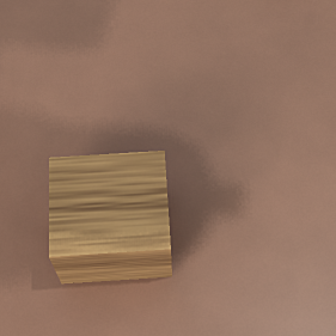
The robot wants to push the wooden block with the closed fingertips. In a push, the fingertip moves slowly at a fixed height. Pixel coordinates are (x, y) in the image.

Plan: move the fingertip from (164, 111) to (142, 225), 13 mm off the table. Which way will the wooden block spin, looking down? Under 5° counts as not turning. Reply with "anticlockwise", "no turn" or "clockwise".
clockwise
